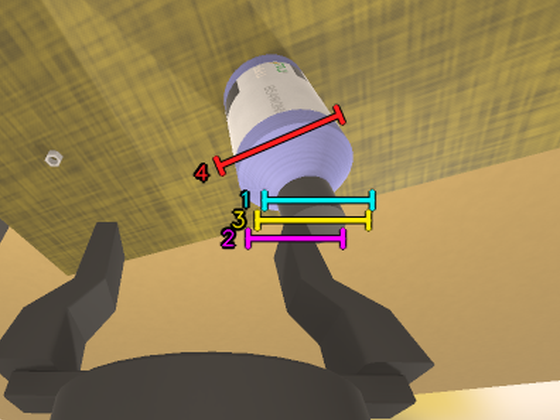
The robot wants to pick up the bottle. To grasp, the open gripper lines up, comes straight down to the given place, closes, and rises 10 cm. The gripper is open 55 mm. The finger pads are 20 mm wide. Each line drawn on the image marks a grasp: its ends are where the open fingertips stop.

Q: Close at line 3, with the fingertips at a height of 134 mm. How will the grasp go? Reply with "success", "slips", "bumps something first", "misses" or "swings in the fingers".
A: success
